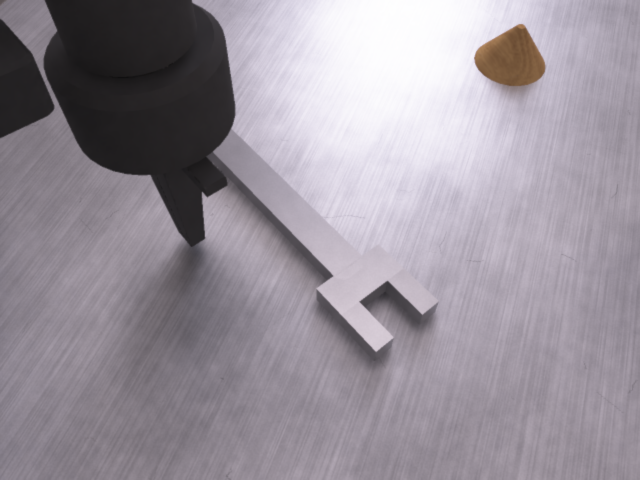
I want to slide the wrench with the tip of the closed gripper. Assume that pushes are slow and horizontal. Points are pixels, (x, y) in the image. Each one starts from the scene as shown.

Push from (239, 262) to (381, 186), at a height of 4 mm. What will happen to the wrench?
It slides, and turns counterclockwise by about 30° (seen from above).

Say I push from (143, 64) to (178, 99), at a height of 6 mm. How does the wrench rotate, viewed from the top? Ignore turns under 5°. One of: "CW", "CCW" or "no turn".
no turn

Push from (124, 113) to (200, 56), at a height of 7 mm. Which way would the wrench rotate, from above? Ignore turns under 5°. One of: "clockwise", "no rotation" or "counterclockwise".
clockwise
